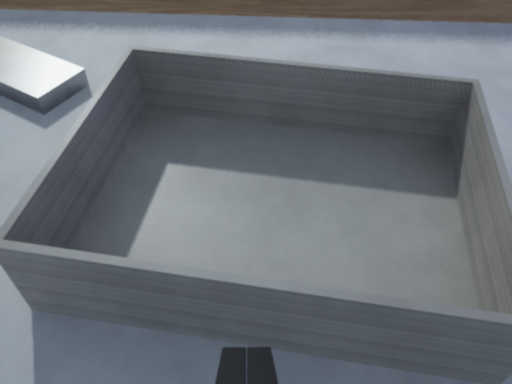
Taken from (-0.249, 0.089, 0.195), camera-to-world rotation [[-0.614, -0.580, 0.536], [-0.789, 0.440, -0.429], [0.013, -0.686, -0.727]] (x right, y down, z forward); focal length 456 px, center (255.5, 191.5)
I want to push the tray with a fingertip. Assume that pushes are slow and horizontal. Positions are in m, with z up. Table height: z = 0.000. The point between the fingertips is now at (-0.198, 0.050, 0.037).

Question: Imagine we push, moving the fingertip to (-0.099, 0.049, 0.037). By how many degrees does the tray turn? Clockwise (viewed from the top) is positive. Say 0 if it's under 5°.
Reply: 23
